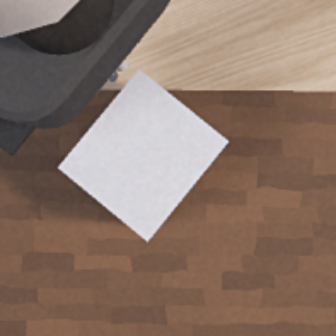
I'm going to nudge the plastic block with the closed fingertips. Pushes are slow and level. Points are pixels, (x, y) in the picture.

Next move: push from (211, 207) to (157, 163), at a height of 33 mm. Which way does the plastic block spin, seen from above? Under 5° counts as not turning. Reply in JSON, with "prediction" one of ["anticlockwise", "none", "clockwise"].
{"prediction": "none"}
